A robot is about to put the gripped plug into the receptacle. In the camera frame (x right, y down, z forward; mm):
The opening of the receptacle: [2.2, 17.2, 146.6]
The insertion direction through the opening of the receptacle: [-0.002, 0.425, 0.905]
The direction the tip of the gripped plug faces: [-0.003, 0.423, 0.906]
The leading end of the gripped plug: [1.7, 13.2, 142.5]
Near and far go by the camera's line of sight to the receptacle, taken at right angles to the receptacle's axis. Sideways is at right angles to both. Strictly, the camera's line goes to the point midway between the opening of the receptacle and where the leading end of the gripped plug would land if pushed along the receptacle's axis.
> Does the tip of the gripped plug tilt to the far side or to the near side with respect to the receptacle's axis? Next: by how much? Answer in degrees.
0°
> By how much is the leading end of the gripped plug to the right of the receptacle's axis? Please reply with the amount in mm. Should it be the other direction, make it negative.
-1
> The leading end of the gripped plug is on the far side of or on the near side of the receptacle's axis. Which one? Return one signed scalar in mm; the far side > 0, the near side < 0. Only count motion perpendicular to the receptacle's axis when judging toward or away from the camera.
2
